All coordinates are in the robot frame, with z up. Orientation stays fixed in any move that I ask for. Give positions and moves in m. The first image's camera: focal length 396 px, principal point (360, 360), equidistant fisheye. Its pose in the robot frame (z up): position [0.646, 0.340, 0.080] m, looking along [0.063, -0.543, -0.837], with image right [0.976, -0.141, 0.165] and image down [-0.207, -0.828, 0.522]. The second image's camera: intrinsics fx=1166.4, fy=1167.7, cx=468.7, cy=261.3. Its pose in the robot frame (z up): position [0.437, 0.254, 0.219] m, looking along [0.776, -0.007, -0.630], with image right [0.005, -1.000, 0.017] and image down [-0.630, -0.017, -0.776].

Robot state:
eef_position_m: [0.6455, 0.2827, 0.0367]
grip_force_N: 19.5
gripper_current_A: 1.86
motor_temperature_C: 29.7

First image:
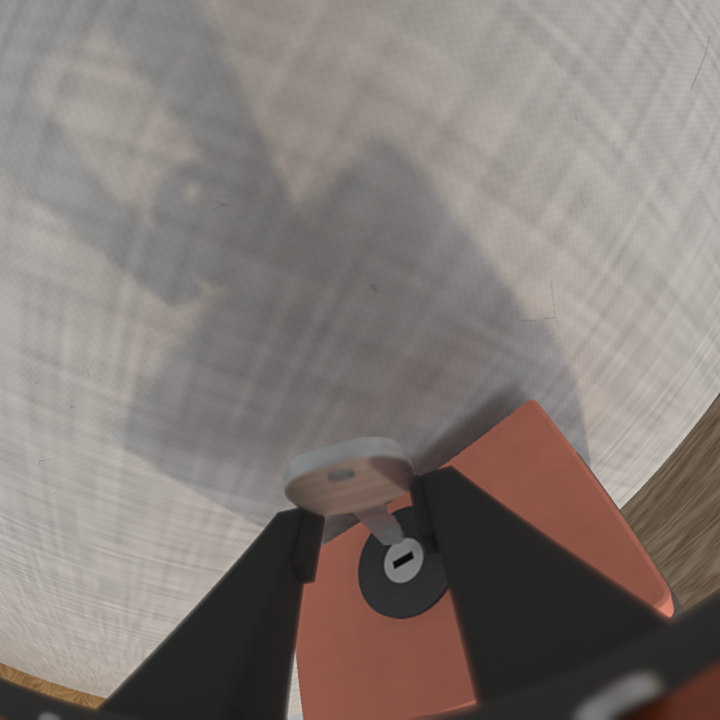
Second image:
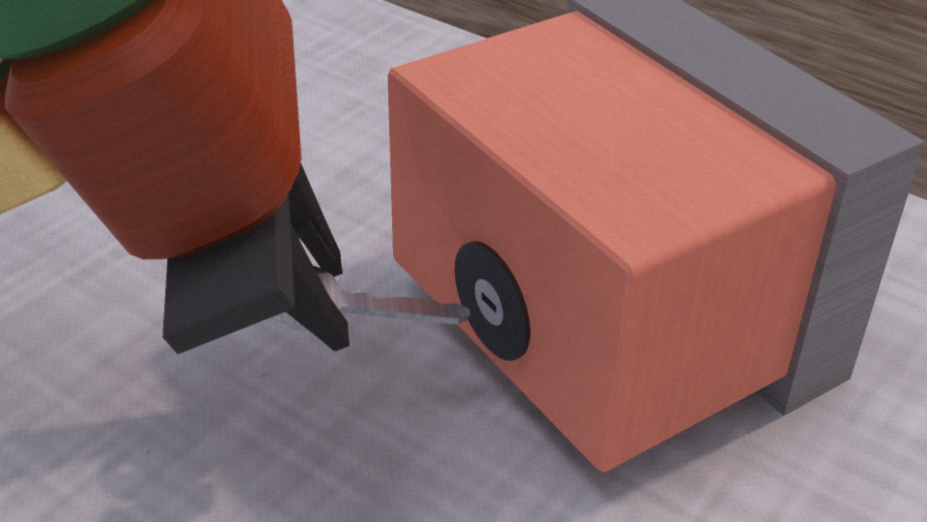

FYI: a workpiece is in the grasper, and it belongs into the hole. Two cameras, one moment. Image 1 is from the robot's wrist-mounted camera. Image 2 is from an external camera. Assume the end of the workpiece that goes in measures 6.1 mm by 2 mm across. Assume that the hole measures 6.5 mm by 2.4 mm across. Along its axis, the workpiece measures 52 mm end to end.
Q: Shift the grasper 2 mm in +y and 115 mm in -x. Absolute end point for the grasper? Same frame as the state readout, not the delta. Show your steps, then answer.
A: Now at [0.6455, 0.2827, 0.0367]
Move by [-0.1150, 0.0020, 0.0000]
x: 0.6455 - 0.1150 = 0.5305
y: 0.2827 + 0.0020 = 0.2847
z: 0.0367 + 0.0000 = 0.0367
So: [0.5305, 0.2847, 0.0367]
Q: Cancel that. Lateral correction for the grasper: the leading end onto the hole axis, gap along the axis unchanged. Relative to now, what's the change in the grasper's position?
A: [-0.0019, -0.0013, 0.0035]
